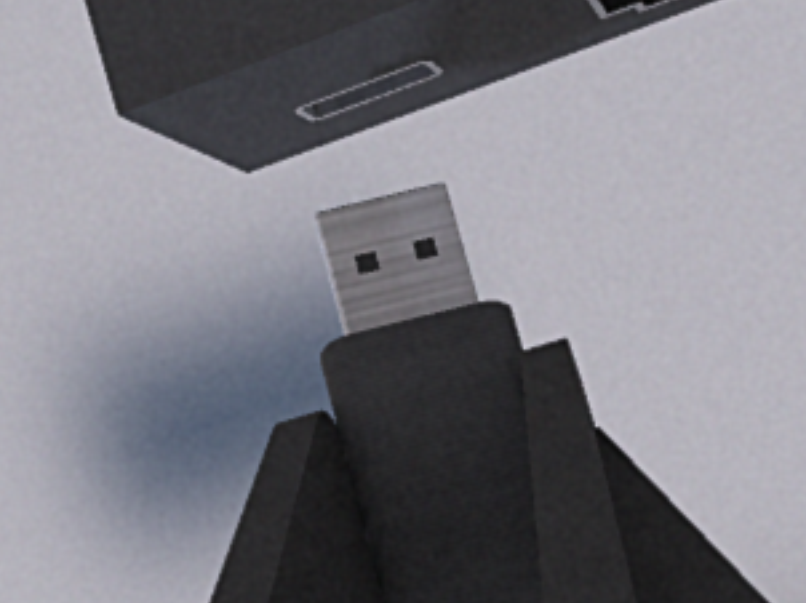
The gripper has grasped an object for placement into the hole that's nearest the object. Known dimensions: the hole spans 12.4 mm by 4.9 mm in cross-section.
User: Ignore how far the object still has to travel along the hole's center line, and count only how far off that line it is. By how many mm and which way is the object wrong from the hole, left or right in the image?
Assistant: 2 mm left

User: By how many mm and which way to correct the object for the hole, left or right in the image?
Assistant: 2 mm right

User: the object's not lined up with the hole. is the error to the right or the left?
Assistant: to the left

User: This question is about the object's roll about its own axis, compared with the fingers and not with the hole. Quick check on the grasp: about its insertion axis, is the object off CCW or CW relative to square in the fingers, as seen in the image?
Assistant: CW

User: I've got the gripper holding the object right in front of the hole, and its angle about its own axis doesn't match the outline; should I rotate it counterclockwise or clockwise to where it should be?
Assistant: Rotate it 19° counterclockwise.

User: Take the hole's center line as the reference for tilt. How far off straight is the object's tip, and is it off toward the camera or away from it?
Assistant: 7°, away from the camera

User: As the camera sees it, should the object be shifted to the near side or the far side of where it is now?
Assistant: the far side

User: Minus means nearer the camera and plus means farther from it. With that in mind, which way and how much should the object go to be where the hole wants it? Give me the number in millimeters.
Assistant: +5 mm

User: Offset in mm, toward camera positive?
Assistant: 5 mm
